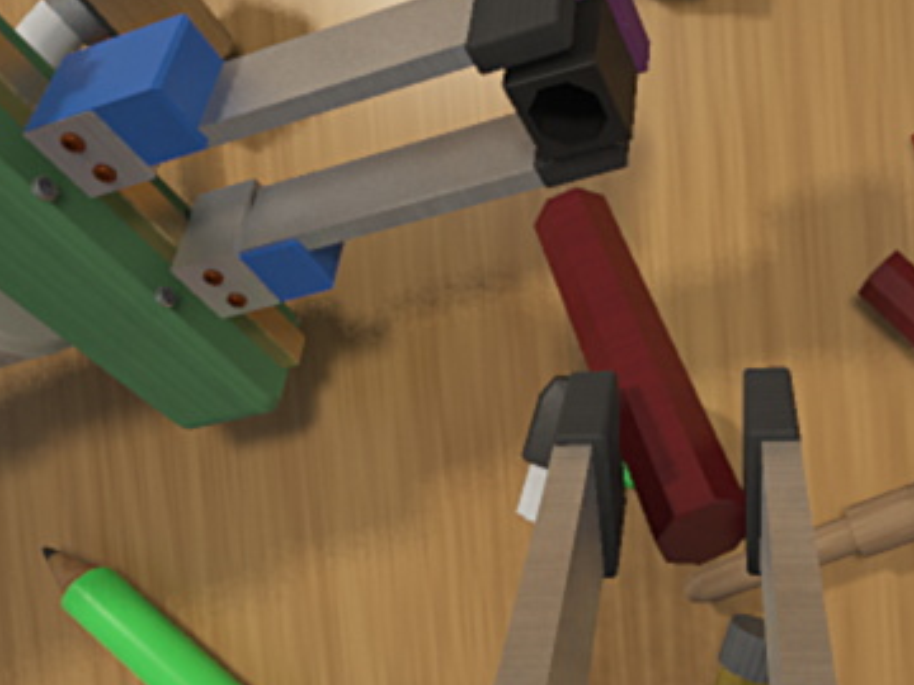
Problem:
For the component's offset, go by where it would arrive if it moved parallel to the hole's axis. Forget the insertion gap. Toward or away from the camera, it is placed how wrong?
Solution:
Too far away from the camera

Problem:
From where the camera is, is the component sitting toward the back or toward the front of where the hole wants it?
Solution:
back

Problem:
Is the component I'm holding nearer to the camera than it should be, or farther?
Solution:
It's farther than it should be.

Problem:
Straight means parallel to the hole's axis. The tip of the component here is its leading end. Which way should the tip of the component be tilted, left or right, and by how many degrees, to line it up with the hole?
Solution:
Right, 18 degrees

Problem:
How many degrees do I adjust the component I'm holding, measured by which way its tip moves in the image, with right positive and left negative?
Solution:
18°

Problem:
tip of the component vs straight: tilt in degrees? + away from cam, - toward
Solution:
+11°

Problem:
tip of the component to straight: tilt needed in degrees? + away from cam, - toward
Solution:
-11°

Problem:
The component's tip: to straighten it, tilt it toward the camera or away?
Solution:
Toward, by 11°.

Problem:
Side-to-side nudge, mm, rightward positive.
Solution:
-3 mm

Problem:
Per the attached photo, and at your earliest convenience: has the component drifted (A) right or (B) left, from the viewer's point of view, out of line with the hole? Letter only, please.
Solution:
A

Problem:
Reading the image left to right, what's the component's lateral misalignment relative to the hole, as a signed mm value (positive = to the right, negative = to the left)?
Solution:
+3 mm
